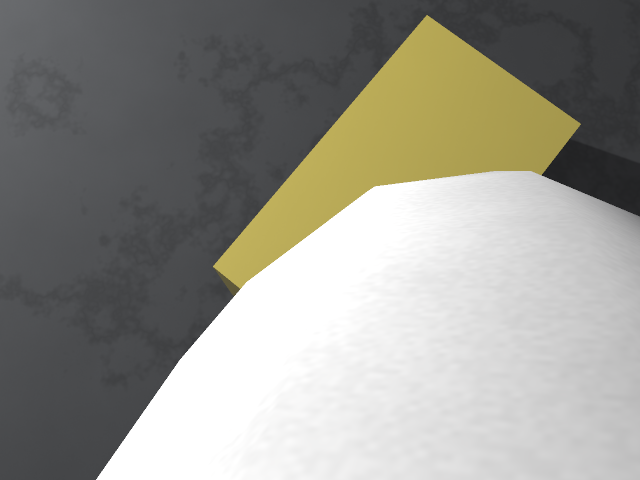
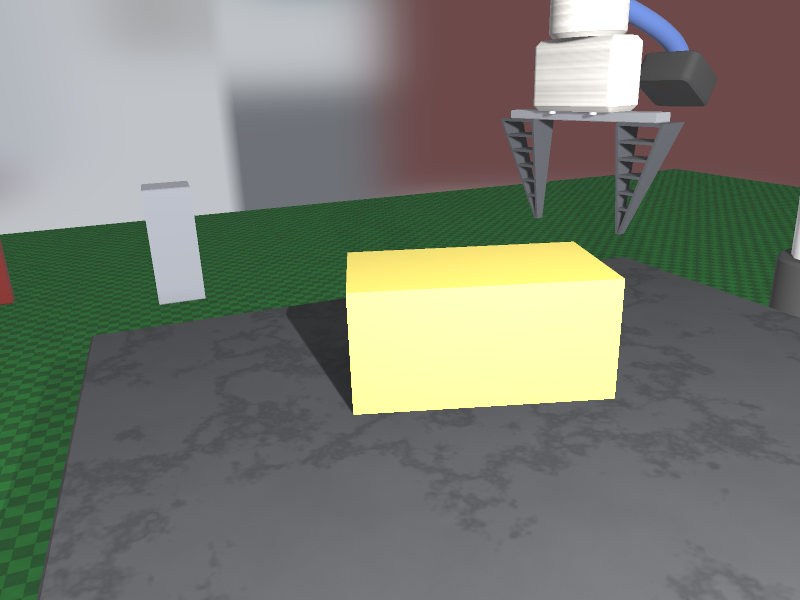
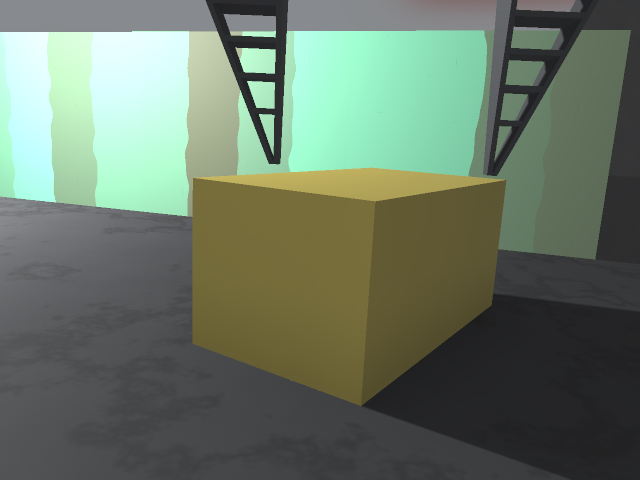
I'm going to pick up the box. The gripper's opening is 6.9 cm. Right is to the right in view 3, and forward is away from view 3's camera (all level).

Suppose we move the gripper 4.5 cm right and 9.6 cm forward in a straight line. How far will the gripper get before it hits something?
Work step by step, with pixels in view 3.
Path of the gripper's tip: (381, 169) to (448, 160)
Height above the table: 8.9 cm to 8.9 cm
Nothing is in the way.
Answer: All the way
